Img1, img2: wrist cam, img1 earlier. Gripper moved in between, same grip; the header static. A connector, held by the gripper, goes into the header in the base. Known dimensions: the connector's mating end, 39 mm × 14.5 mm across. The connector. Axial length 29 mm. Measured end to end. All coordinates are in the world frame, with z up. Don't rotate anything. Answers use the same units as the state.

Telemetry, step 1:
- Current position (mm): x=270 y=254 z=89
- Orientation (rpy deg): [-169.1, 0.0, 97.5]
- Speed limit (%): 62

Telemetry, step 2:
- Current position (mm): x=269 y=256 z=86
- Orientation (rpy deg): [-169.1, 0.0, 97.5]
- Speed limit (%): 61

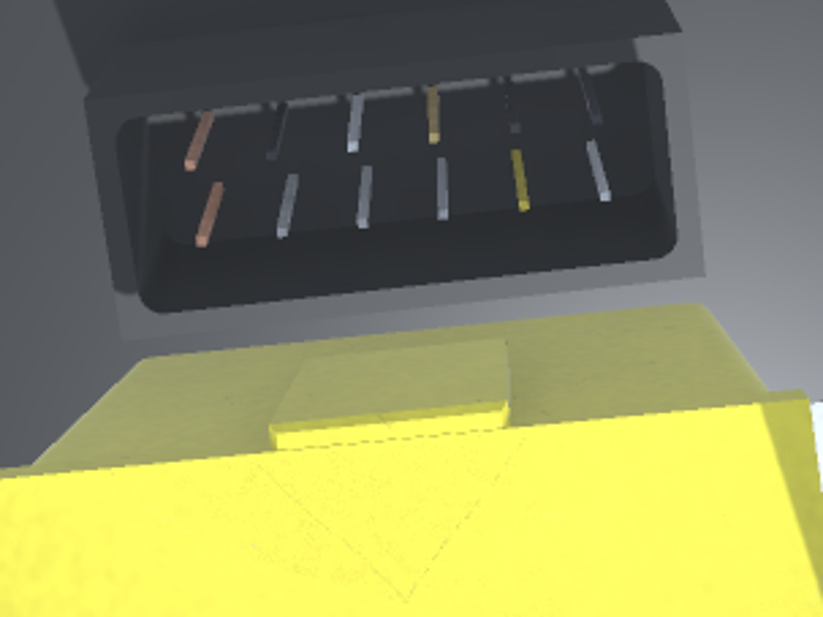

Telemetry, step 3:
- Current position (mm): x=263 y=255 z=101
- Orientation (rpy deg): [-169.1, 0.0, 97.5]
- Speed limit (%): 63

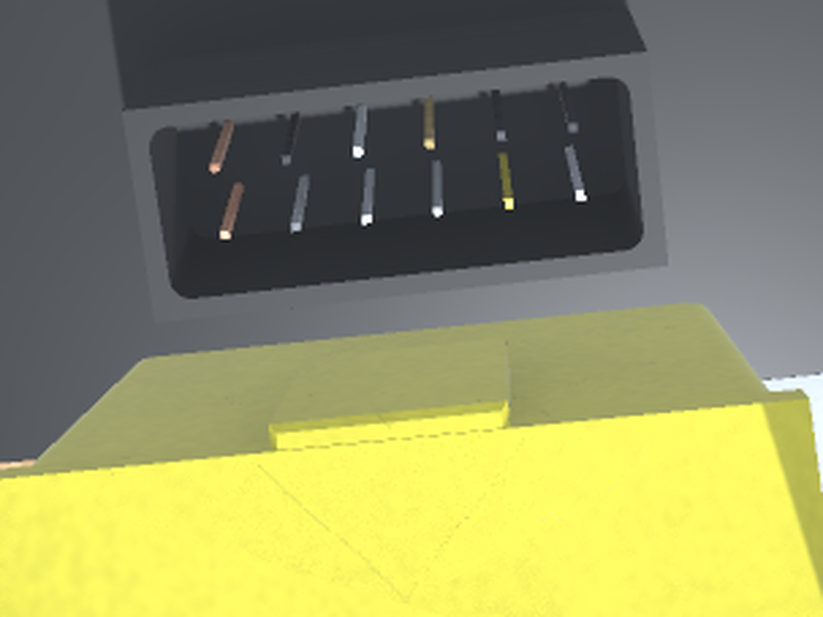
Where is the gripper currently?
x=263 y=255 z=101

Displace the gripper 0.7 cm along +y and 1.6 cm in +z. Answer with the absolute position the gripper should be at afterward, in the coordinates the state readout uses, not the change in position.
x=263 y=262 z=117

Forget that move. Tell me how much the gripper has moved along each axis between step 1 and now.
x=-7 y=1 z=12
